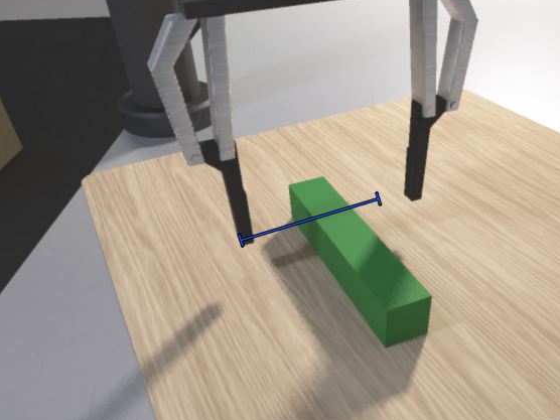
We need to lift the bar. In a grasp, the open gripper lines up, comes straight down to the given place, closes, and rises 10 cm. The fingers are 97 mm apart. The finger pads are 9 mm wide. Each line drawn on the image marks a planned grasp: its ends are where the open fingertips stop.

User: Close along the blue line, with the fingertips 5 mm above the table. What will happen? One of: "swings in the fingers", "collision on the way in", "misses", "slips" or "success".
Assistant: success
